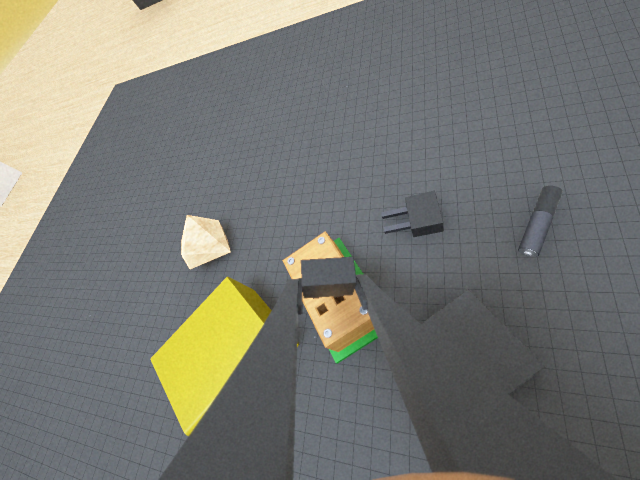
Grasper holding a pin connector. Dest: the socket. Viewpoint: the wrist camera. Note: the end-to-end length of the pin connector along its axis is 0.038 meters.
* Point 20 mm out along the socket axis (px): [317, 294]
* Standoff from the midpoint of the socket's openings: 9.1 mm
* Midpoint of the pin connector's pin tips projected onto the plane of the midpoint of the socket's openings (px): [331, 298]
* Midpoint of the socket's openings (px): [330, 303]
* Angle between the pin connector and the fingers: 40.5 deg
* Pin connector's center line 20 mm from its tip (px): [327, 283]
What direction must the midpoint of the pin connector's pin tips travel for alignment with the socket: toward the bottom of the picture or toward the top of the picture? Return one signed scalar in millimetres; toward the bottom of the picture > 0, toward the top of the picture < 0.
2.7
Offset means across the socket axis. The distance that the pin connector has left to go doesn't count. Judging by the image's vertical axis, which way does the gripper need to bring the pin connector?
Down
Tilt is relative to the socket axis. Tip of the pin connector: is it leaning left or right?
Left.
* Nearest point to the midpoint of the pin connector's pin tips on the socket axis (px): [324, 299]
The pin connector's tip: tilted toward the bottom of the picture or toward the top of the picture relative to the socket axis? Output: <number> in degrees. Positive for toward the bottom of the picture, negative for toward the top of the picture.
0.8
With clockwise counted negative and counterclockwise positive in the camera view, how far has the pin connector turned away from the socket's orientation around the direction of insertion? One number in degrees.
-23.7°
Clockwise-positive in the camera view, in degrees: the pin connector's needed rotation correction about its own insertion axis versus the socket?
-23.7°
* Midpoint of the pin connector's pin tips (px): [326, 294]
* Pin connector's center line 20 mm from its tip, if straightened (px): [313, 284]
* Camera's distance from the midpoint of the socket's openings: 18.6 cm
